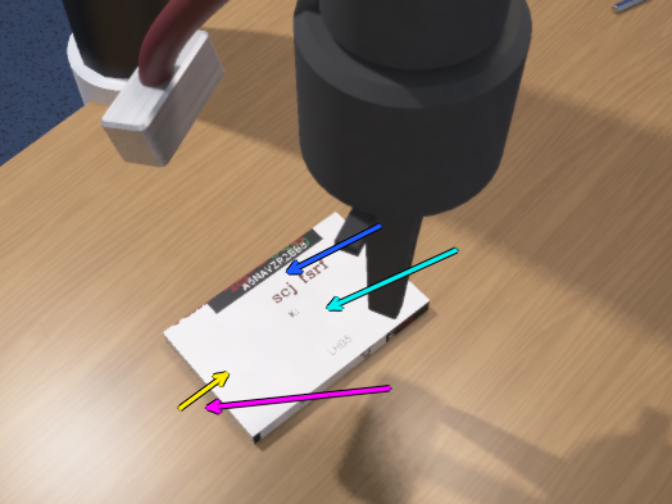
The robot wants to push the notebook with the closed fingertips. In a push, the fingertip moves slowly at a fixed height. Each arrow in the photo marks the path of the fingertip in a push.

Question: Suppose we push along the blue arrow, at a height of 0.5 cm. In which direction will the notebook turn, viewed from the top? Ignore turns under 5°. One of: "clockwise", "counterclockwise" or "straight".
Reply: counterclockwise
